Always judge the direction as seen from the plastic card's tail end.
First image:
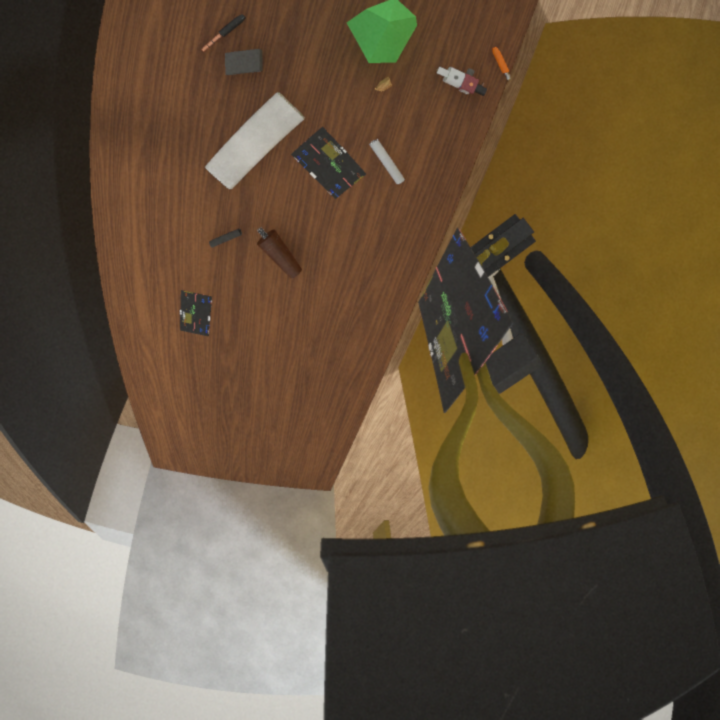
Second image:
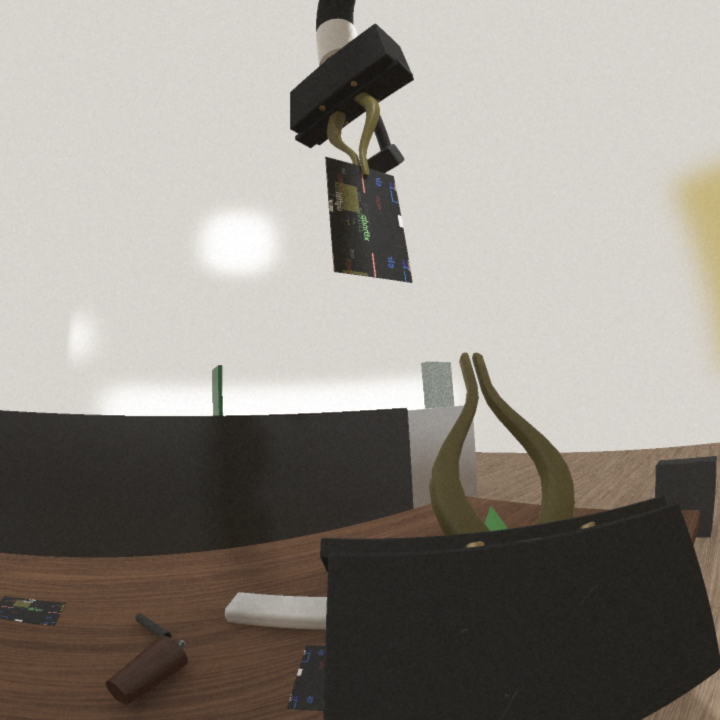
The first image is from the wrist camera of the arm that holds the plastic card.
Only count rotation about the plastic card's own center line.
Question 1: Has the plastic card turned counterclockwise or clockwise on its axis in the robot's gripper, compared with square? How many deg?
clockwise, 19°
